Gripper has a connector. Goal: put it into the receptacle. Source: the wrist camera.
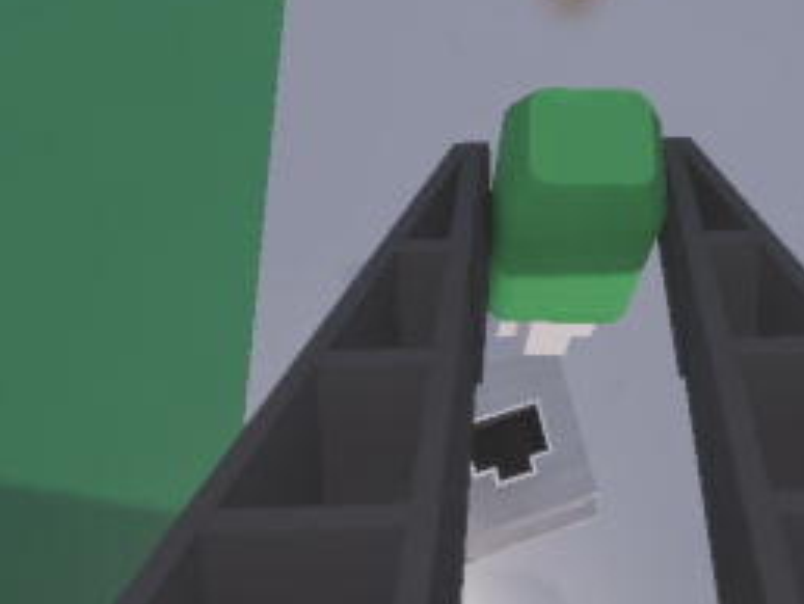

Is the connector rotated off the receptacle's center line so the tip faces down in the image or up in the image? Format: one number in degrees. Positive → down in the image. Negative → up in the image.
5
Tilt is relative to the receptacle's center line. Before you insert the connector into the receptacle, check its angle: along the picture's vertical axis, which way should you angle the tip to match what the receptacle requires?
Up
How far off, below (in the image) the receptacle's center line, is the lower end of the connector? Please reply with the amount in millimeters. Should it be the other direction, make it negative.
-4.8
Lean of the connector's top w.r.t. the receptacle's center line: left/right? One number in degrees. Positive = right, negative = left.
-1
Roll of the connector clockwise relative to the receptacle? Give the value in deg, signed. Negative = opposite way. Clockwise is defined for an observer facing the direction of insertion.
16
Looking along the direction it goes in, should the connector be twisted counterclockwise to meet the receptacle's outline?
Yes.
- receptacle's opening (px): (506, 437)
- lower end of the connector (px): (543, 310)
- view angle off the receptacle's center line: 11°
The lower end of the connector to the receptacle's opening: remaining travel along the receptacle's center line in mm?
Can't tell exactly when looking along the axis: roughly 57 to 81 mm. A side view would settle it.
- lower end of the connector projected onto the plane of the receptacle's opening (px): (499, 405)
